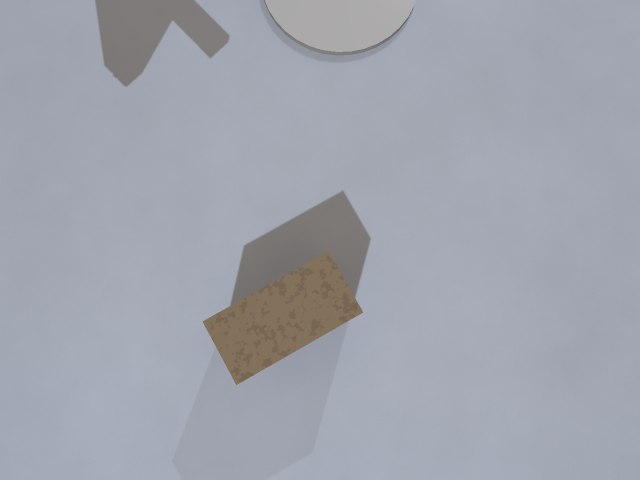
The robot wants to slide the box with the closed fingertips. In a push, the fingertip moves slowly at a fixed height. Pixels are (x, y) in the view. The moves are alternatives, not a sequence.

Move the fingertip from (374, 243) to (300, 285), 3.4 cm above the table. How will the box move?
It slides, and turns counterclockwise by about 15° (seen from above).

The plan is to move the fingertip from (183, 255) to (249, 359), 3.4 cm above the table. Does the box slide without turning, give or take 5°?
No

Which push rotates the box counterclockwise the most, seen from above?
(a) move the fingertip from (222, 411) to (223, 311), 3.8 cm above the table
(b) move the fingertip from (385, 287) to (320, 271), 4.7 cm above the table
(b)
